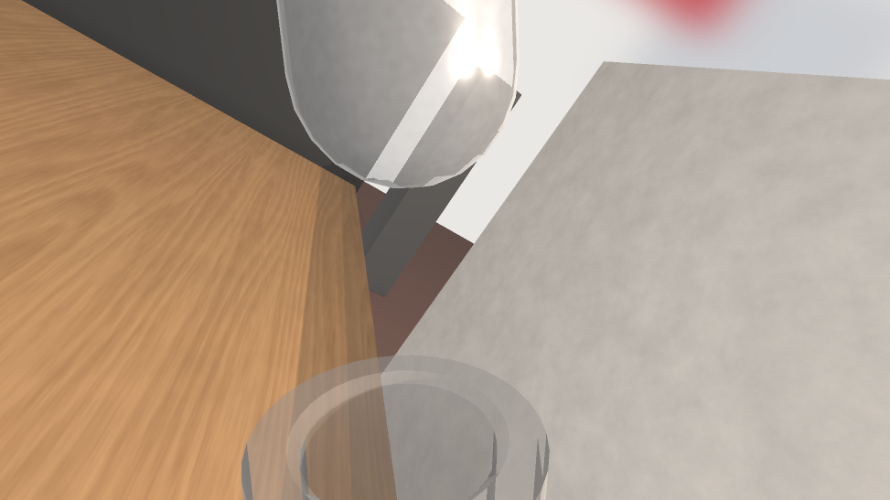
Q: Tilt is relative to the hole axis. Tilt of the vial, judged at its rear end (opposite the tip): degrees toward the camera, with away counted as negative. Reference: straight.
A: -4°

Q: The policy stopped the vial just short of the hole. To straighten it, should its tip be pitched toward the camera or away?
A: Its tip should be pitched away from the camera.

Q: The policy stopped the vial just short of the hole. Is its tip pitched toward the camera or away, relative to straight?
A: Its tip is pitched toward the camera.

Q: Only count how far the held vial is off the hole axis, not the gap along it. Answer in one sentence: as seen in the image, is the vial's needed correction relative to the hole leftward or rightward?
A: Its needed correction is leftward.

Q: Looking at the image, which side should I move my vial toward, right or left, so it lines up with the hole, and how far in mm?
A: Left, 1 mm

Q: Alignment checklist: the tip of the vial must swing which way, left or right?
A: left

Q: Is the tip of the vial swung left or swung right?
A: It's swung right.

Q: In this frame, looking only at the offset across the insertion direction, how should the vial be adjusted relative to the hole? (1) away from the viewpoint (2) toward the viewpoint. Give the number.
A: 1

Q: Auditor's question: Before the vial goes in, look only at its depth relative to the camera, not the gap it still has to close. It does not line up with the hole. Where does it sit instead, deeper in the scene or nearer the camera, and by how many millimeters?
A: Nearer the camera, 5 mm
